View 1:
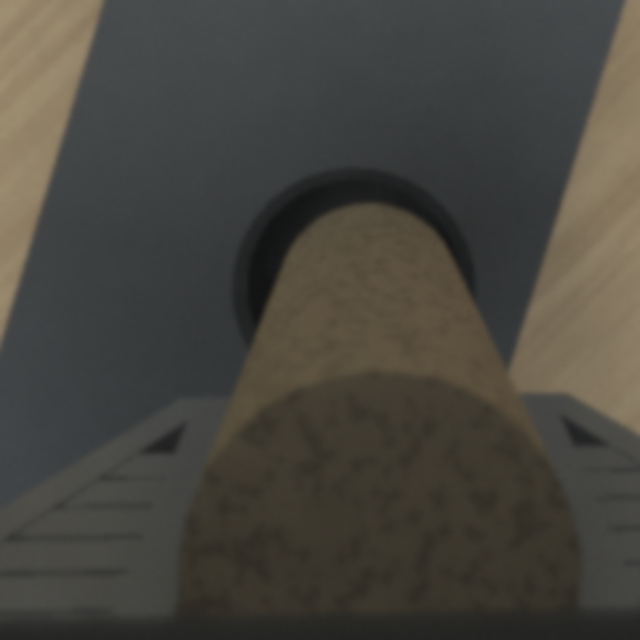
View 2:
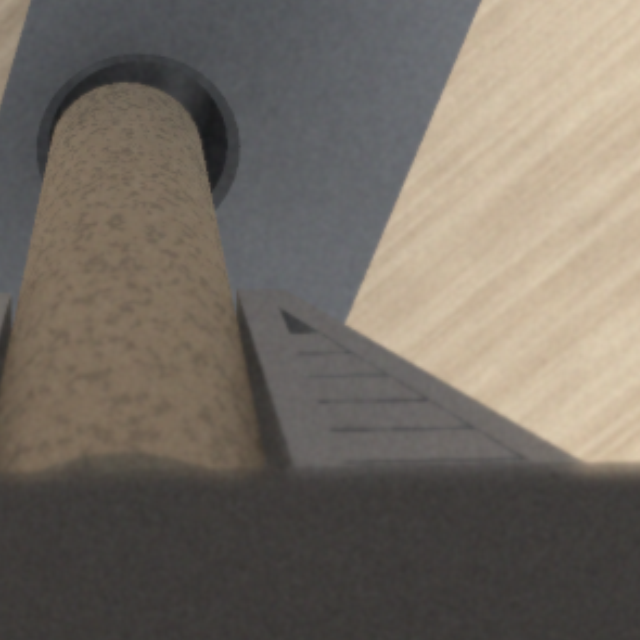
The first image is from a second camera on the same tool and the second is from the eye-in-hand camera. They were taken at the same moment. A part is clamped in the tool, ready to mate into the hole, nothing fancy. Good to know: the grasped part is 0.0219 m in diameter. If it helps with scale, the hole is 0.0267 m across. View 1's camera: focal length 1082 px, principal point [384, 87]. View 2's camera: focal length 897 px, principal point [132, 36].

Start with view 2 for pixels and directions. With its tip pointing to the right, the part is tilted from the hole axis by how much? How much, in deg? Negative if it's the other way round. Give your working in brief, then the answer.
Tip at [126, 154]
50 mm back along its center line: [125, 373]
If it were straight, that would be at [130, 365]
The difference has a component of 5.6 px to the left
At about 10.95 px/mm, that's 5.6 / 10.95 = 0.5 mm
Its back end leans asin(0.5 / 50) = 1° that way, so its tip points to the right
So: 1

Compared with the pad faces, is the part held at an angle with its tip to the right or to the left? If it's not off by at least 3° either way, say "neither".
neither

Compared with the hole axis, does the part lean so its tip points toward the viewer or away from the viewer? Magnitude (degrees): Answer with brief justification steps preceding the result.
If it were straight, the part would be seen about 23° from end-on
It's seen about 23° from end-on
Its back end leans 23 - 23 = 0°
So: 0°
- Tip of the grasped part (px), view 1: [368, 293]
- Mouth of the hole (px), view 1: [354, 289]
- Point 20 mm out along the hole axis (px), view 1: [351, 331]
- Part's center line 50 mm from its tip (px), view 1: [374, 432]
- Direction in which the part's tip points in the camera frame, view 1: [-0.02, -0.02, 1.00]
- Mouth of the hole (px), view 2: [138, 151]
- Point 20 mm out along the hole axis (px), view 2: [141, 212]
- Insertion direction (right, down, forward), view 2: [-0.02, -0.26, 0.97]
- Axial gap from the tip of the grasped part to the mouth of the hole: 1.6 mm
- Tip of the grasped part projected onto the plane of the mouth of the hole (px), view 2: [126, 149]
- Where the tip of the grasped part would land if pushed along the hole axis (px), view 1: [368, 291]
